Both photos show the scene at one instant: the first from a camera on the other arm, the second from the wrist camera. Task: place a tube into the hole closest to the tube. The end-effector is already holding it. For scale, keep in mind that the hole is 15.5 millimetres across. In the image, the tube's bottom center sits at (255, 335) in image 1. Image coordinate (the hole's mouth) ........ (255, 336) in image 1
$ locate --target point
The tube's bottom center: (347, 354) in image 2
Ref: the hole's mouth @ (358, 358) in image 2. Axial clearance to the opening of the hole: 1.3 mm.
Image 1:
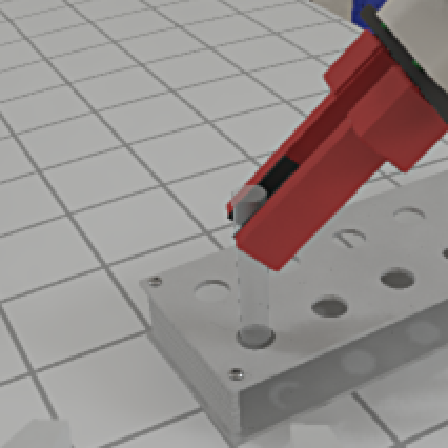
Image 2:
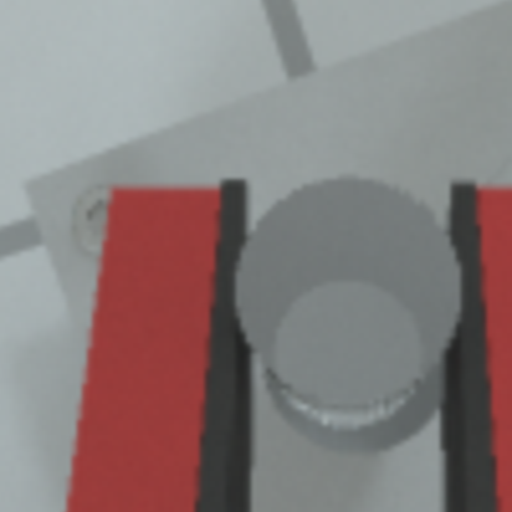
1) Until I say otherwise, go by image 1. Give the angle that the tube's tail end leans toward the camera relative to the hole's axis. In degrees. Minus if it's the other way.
0

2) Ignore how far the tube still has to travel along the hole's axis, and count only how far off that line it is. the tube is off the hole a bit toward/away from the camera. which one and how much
toward, 0.9 mm
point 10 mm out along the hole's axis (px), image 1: (255, 317)
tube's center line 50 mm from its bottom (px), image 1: (250, 229)
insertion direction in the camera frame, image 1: [0.03, 0.75, 0.66]
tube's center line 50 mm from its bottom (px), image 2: (348, 310)
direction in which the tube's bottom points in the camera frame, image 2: [0.02, 0.09, 1.00]
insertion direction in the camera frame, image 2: [0.02, 0.09, 1.00]
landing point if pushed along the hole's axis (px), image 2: (347, 355)
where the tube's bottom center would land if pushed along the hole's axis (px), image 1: (255, 338)

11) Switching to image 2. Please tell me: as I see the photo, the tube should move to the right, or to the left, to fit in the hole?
To the right

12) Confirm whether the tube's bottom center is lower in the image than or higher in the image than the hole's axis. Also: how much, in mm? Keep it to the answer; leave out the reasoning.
higher, 0.2 mm
